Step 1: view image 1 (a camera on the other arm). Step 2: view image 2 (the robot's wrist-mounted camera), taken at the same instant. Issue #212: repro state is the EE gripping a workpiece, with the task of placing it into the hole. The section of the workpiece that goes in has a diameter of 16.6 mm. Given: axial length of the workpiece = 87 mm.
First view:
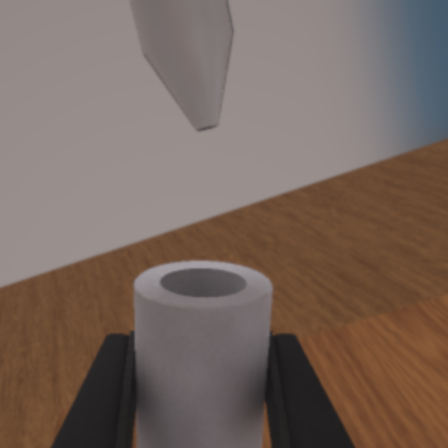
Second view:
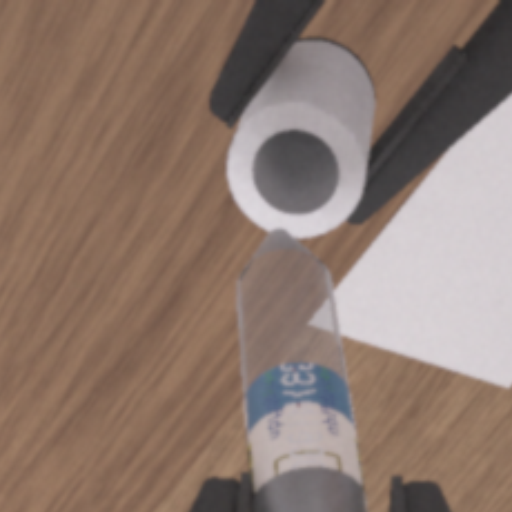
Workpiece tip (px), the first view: (207, 128)
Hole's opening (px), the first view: (203, 282)
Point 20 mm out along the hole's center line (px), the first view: (205, 182)
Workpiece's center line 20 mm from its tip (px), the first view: (181, 12)
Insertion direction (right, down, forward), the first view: [-0.02, 0.91, 0.42]
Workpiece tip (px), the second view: (278, 237)
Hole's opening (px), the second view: (295, 173)
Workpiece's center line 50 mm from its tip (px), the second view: (300, 434)
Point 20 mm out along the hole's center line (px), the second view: (284, 215)
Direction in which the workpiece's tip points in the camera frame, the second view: [-0.07, -0.76, 0.64]
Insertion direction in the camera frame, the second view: [0.10, -0.64, 0.76]
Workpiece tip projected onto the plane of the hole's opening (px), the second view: (295, 173)
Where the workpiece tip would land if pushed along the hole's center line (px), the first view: (203, 282)

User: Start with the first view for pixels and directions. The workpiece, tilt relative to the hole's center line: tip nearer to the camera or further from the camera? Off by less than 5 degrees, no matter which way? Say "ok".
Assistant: ok

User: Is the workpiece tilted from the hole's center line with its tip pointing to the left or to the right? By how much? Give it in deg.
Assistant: Right, 14.5 degrees
